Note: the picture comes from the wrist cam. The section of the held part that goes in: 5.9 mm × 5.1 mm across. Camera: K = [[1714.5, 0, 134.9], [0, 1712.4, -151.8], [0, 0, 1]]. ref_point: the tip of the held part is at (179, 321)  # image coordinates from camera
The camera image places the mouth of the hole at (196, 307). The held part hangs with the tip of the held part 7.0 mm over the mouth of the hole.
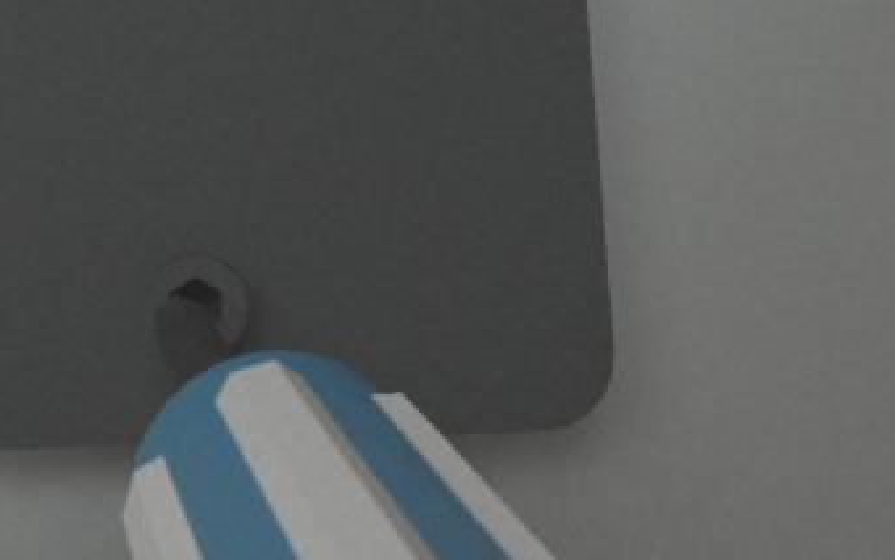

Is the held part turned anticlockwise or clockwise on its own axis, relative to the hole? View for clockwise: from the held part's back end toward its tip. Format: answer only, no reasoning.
Anticlockwise
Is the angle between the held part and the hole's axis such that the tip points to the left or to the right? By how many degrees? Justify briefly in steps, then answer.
Tip at (179, 321)
50 mm back along its center line: (265, 480)
If it were straight, that would be at (179, 397)
The difference has a component of 85.3 px to the right
At about 13.31 px/mm, that's 85.3 / 13.31 = 6.4 mm
Its back end leans asin(6.4 / 50) = 7° that way, so its tip points to the left
Final answer: Left, 7°
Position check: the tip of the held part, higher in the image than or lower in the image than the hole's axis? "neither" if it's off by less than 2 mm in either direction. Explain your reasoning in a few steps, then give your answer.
Tip at (179, 321), hole at (196, 307)
Gap along the axis ≈ 7.0 mm
Pushed straight in, it lands at (178, 314)
Its miss has a component of 7.2 px toward the bottom of the picture
Scale that way ≈ 9.51 px/mm
Offset = 7.2 / 9.51 = 0.8 mm
Final answer: neither
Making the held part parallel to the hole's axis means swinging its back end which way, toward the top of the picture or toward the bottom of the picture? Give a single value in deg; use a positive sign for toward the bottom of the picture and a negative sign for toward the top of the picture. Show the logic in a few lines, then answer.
Tip at (179, 321)
50 mm back along its center line: (265, 480)
If it were straight, that would be at (179, 397)
The difference has a component of 84.6 px toward the bottom of the picture
At about 13.84 px/mm, that's 84.6 / 13.84 = 6.1 mm
Its back end leans asin(6.1 / 50) = 7° that way, so its tip points toward the top of the picture
Final answer: -7
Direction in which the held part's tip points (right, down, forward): [-0.10, 0.04, 0.99]
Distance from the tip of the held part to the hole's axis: 2.0 mm
